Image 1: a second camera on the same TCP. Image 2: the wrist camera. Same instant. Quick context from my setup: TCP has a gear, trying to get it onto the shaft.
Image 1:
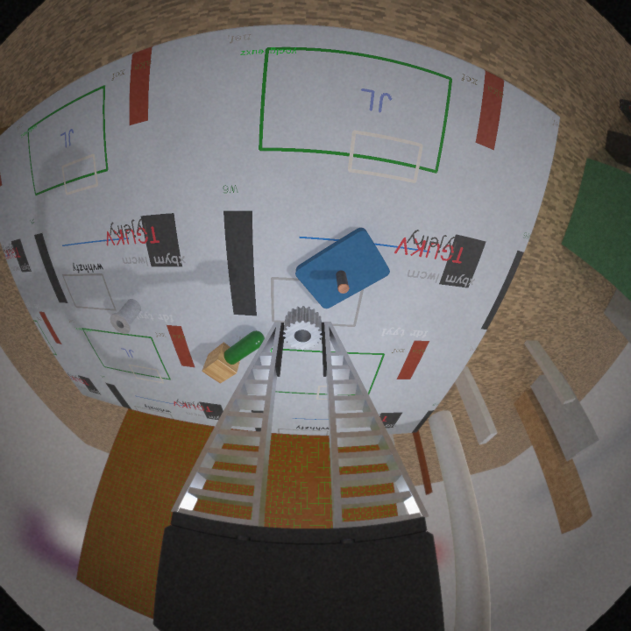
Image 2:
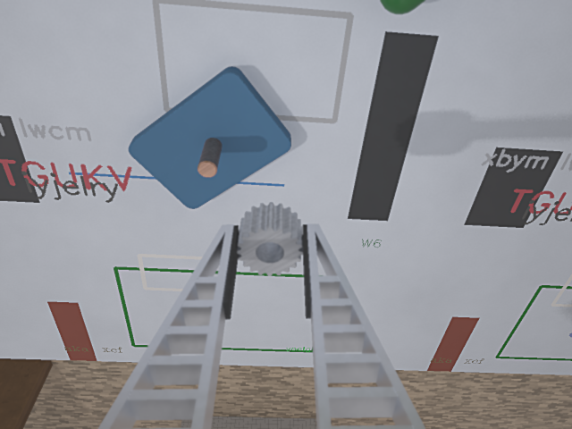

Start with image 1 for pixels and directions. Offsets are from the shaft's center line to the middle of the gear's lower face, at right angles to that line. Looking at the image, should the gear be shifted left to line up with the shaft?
No

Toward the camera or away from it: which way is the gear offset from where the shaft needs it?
Toward
